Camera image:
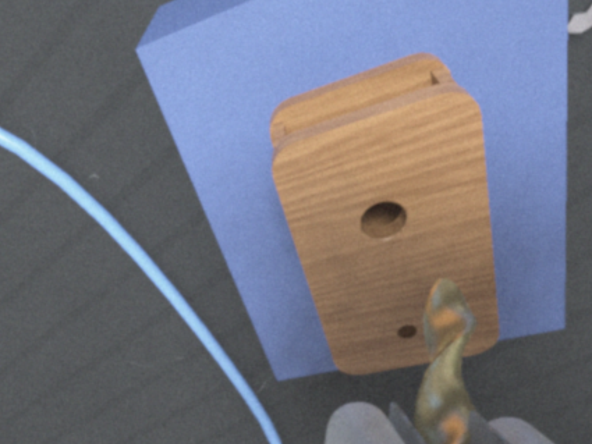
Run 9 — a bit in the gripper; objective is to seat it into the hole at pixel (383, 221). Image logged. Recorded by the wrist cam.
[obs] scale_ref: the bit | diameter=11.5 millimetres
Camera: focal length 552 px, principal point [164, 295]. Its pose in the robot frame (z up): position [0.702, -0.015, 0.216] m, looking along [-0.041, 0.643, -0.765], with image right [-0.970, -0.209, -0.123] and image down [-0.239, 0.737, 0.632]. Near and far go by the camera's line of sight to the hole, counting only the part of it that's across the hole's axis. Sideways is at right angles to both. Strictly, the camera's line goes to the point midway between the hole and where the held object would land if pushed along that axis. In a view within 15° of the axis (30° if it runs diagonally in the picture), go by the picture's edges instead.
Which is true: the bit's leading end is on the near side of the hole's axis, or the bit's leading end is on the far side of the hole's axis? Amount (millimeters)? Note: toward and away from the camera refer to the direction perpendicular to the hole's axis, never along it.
15 mm to the far side
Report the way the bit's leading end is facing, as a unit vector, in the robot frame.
[-0.24, -0.11, -0.96]
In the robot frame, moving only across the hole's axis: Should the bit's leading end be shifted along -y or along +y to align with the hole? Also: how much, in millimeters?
5 mm -y
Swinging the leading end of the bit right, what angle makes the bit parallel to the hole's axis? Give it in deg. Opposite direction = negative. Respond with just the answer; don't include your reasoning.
-15
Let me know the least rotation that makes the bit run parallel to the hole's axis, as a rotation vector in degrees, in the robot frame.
[6, -14, 0]
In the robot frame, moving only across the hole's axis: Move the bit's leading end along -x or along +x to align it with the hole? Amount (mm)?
16 mm +x
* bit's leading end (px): [450, 294]
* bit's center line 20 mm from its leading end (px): [448, 350]
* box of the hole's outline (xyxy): [360, 202, 407, 239]
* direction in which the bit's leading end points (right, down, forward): [0.38, -0.63, 0.68]
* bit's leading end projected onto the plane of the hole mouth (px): [431, 249]
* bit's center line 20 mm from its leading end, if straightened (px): [475, 351]
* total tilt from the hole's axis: 15°
